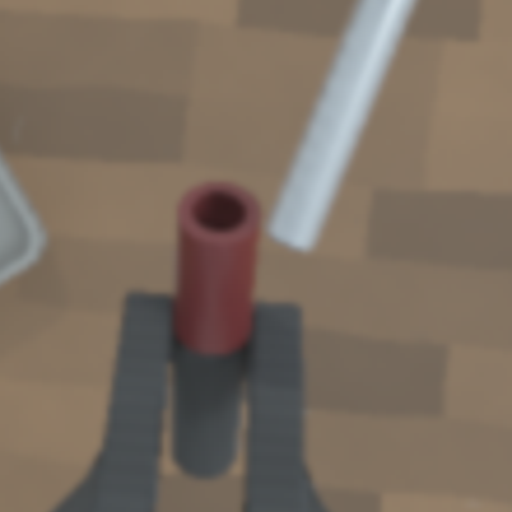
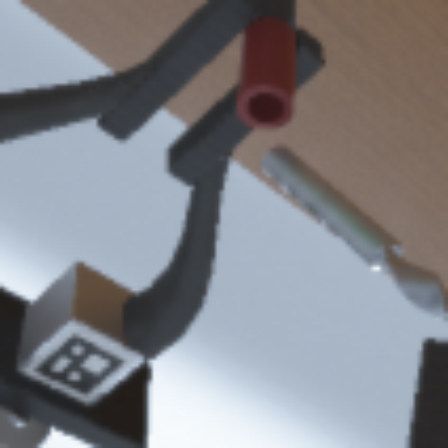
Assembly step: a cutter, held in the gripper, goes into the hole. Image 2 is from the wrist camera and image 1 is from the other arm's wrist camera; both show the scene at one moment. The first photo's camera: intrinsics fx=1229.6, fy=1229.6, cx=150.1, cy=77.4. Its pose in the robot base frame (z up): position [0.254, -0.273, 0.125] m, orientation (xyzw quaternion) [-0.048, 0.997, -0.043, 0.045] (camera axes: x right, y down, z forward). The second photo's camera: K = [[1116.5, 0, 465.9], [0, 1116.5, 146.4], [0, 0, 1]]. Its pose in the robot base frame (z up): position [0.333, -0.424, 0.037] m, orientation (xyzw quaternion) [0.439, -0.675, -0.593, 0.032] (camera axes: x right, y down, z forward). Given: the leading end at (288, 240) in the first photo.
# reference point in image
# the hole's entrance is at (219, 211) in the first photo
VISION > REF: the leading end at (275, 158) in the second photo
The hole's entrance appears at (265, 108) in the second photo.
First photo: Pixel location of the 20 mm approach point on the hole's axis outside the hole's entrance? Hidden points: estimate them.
(229, 64)

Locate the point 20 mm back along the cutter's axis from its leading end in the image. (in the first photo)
(363, 55)

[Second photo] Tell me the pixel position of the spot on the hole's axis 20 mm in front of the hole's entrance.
(261, 196)

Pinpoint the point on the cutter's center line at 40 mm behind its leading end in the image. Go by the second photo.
(427, 290)

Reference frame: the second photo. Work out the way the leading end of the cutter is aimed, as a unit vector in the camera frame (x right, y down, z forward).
[-0.63, -0.44, 0.64]

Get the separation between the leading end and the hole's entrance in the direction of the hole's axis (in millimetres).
2.1 mm

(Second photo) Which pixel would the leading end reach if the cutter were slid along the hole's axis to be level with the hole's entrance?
(275, 150)

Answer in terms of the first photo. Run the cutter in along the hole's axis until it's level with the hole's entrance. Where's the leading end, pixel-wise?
(286, 254)

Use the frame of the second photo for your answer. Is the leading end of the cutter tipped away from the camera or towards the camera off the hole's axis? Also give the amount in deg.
Away, 11°

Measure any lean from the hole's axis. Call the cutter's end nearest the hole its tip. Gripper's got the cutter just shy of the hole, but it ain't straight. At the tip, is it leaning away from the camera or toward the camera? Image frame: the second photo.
Away

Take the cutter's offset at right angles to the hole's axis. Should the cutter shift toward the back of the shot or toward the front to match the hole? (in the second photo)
Toward the front

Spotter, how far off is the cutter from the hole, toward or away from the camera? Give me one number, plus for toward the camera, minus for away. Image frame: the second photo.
-8.6 mm

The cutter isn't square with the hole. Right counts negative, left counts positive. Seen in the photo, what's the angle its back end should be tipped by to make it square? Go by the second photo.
32°

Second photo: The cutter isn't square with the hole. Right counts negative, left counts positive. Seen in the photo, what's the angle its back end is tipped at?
-32°

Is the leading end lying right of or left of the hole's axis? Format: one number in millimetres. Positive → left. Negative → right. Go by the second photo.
-1.8

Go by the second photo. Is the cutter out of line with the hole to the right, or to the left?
right

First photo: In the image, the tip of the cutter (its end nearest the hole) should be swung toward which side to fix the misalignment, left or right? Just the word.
right

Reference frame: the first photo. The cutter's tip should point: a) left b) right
b
